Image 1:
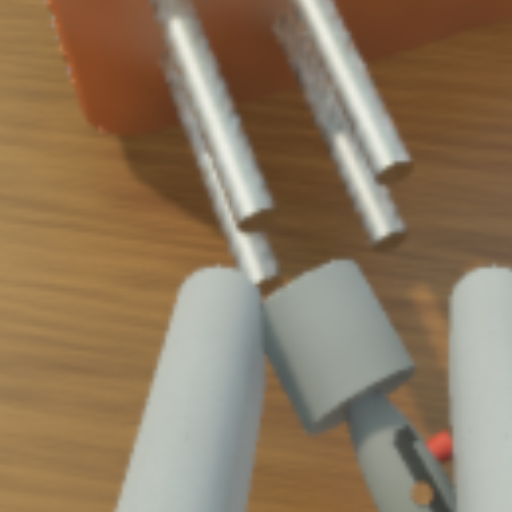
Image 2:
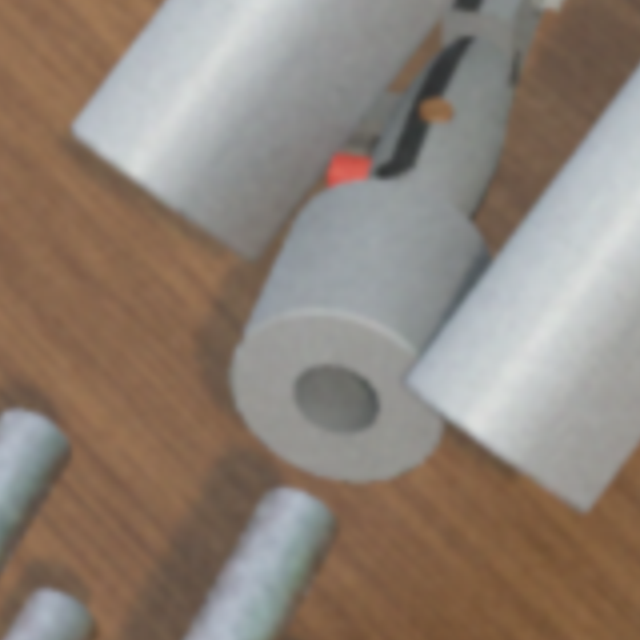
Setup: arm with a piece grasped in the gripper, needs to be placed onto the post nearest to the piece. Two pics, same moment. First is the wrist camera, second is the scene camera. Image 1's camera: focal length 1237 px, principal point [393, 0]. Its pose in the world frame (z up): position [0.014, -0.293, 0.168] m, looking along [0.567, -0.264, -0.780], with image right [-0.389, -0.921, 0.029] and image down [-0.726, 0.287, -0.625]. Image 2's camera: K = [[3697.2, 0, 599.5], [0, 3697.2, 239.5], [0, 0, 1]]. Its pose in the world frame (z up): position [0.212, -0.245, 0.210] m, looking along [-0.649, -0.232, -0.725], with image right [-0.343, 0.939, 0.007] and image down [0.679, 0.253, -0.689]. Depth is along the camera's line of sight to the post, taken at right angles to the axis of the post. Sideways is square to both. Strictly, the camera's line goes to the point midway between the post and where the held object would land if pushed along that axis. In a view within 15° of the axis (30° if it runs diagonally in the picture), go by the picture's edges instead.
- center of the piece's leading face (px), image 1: [302, 292]
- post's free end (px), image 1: [257, 221]
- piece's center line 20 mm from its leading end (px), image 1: [389, 450]
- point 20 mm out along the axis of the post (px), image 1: [316, 371]
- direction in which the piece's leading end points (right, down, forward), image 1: [-0.50, -0.77, 0.40]
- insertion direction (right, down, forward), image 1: [-0.39, -0.73, 0.57]
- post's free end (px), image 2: [299, 517]
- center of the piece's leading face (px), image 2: [336, 399]
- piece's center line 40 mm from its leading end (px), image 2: [482, 46]
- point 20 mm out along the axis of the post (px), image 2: [423, 290]
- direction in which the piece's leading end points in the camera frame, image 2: [-0.20, 0.59, -0.78]
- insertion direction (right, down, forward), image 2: [-0.34, 0.68, -0.65]
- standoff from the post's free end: 10.2 mm
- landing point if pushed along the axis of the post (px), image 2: [270, 518]
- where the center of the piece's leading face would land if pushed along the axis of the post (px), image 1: [273, 219]

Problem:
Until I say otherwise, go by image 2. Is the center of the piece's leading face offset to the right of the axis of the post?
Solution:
no

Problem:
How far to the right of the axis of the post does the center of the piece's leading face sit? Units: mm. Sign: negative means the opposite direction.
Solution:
-1.5

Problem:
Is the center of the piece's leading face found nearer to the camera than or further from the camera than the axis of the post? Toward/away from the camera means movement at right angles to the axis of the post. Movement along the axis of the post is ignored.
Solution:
further

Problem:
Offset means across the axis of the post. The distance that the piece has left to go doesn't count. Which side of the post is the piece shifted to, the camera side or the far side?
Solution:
The far side, 1.5 mm.

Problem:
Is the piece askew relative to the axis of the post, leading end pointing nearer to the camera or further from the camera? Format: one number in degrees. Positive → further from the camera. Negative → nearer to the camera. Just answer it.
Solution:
-11

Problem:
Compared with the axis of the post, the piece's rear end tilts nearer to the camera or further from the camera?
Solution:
further

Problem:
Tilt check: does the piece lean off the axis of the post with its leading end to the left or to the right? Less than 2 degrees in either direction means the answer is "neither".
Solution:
right

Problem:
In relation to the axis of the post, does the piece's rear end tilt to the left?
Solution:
yes

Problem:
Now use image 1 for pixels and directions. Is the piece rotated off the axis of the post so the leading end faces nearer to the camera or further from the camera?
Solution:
nearer

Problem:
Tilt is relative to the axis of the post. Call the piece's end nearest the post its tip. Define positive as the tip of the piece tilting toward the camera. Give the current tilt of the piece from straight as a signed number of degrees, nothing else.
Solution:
10
